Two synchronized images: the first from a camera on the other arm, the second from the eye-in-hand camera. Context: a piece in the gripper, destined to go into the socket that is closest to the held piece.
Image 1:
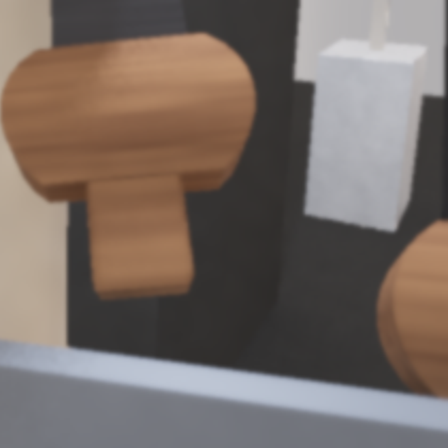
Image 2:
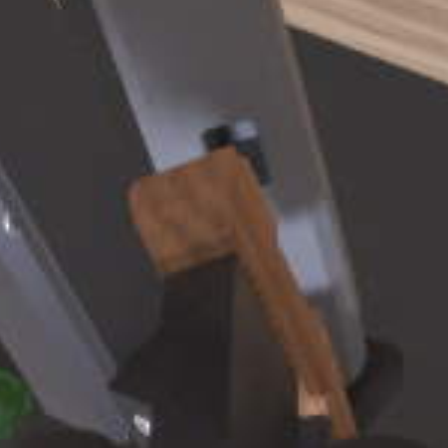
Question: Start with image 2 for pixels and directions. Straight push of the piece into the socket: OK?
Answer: No. Swing the piece's tail end 2° to the right and 12° further from the camera, pivoting on its tip. Roll it 9° clockwise, as seen from its tail end. Then guide it straight in.
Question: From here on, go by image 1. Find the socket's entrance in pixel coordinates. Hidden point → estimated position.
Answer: (137, 361)
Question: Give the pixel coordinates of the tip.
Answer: (144, 292)
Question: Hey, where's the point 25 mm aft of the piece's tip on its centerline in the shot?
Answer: (120, 59)
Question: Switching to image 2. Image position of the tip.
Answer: (238, 196)
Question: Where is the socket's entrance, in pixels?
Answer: (237, 160)
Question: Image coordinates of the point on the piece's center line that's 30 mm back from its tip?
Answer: (231, 361)
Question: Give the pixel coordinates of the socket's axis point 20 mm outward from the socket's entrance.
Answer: (242, 284)
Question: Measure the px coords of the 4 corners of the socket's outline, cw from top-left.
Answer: (200, 133), (252, 121), (272, 187), (222, 197)
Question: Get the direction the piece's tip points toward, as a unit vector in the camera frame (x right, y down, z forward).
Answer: [0.08, -0.35, 0.93]
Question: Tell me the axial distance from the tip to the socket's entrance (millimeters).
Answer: 6.4 mm
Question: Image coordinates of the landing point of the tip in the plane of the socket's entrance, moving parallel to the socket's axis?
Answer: (237, 160)
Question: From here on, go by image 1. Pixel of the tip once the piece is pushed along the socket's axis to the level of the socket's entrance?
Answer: (136, 361)
